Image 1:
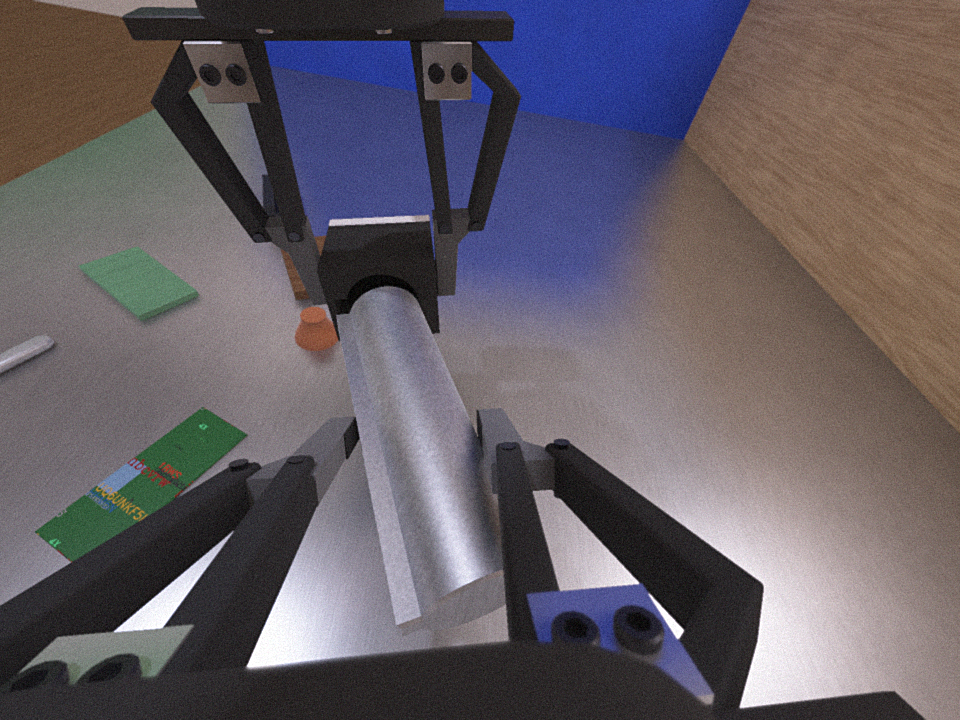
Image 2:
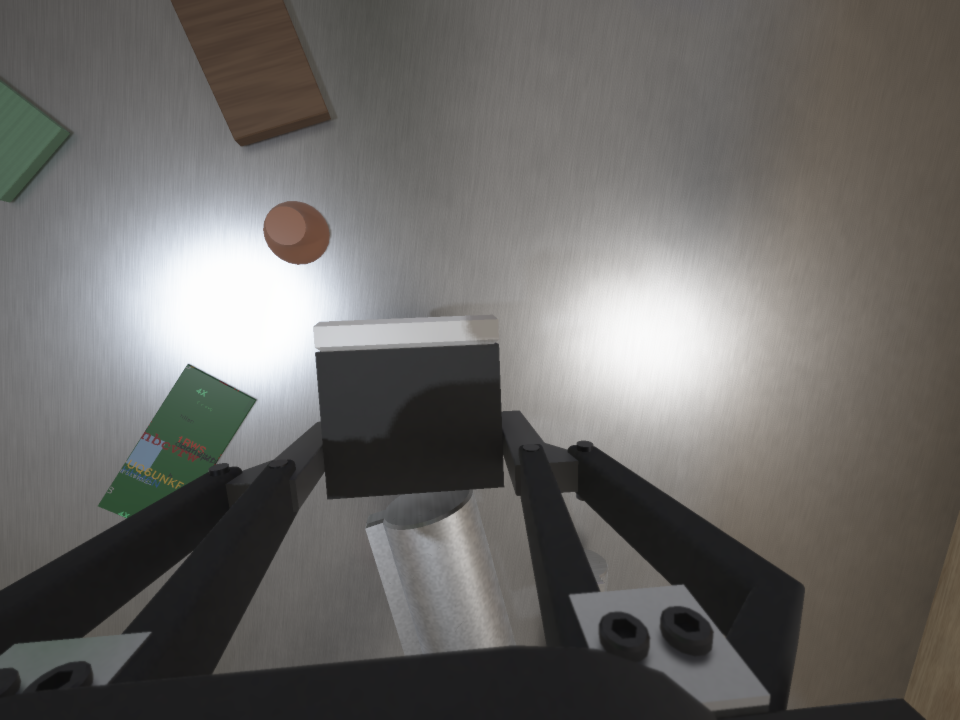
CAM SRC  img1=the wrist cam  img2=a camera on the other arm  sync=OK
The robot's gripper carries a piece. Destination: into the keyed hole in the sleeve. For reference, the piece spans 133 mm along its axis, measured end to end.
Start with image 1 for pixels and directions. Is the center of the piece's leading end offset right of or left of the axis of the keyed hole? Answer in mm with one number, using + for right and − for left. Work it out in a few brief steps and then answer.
Tip at [385, 315], keyed hole at [383, 305]
Gap along the axis ≈ 11.7 mm
Pushed straight in, it lands at [386, 301]
Its miss has a component of 2.0 px right
Scale that way ≈ 1.99 px/mm
Offset = 2.0 / 1.99 = 1.0 mm
Answer: +1.0
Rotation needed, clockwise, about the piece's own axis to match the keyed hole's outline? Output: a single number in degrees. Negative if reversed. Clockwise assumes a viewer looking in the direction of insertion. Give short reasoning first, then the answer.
Across its tip, its midline runs from [345, 320] to [423, 310]
Matched to the keyed hole, that would run from [346, 323] to [423, 307]
So it's rolled about 6° clockwise
Answer: -6
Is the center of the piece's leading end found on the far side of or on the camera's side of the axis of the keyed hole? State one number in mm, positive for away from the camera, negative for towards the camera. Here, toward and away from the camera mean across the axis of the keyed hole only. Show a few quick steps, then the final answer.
Image 1: tip at [385, 315], keyed hole at [383, 305]
Image 2: tip at [427, 499], keyed hole at [422, 467]
Let g be the gap along the axis, d the offset away from image 1's camera, and s the offset to the right in image 1
s ≈ 1.0 mm
In image 1 it looks 5.1 mm out along the axis: 0.6 g + 0.8 d = 5.1
In image 2 it looks 11.7 mm out along the axis: 0.94 g - 0.35 d - 0.03 s = 11.7
Solving: g = 11.6 mm, d = -2.3 mm
Answer: -2.3
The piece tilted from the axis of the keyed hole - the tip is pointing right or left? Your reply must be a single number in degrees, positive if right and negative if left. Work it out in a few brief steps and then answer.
Tip at [385, 315]
50 mm back along its center line: [409, 386]
If it were straight, that would be at [382, 391]
The difference has a component of 26.2 px right
At about 2.49 px/mm, that's 26.2 / 2.49 = 10.5 mm
Its rear end leans asin(10.5 / 50) = 12° that way, so its tip points left
Answer: -12
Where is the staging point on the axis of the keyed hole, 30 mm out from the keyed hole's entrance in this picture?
[382, 343]
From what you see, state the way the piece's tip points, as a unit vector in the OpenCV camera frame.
[-0.35, -0.66, 0.66]
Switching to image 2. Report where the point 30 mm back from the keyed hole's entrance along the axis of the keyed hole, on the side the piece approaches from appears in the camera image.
[426, 543]
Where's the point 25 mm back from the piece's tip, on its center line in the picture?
[445, 561]
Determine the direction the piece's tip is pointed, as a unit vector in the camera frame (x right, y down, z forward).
[-0.25, -0.96, -0.11]
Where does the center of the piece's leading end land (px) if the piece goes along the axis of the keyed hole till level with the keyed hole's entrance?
[425, 469]
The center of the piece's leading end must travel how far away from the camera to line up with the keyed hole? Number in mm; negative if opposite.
+2.2
